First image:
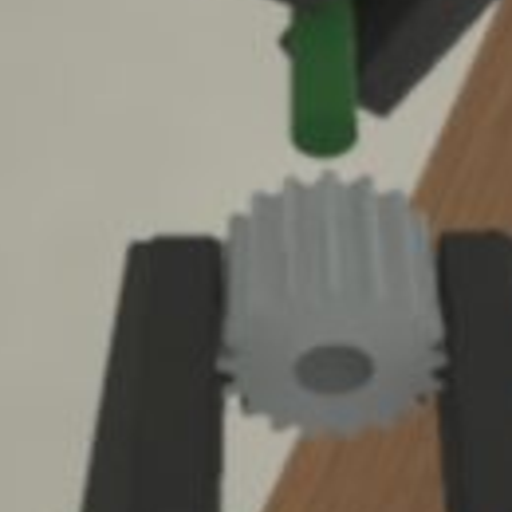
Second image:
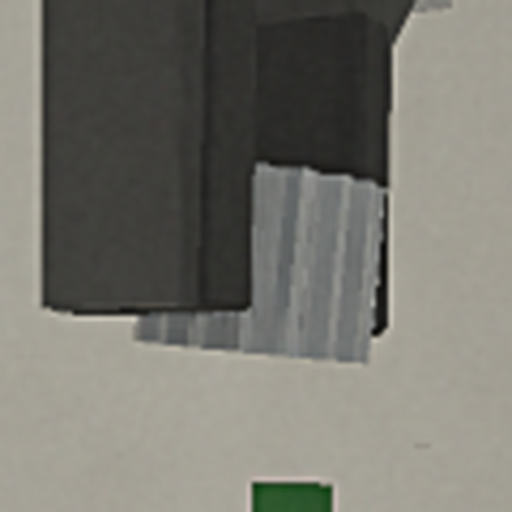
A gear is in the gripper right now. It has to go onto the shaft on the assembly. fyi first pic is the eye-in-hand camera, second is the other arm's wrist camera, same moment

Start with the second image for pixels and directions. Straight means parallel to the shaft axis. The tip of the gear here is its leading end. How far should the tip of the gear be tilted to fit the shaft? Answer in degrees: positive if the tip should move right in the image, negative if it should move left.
+5°
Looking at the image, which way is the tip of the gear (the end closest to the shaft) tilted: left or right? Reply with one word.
left
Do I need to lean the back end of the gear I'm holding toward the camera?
No.
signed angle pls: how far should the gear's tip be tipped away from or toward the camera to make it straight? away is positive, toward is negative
-4°
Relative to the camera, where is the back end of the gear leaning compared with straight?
Toward the camera
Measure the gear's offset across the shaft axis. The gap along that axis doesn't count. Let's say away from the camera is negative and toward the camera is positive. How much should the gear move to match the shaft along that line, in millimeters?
+2 mm
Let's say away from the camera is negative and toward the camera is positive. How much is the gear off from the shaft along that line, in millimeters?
-2 mm
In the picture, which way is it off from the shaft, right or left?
left
